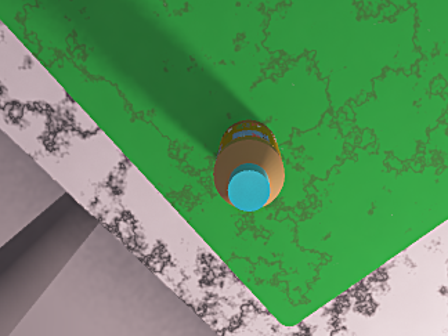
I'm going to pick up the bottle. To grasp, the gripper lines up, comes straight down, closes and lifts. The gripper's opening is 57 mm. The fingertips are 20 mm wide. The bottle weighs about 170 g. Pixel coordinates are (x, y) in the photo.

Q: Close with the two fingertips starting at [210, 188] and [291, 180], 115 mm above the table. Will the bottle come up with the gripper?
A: Yes
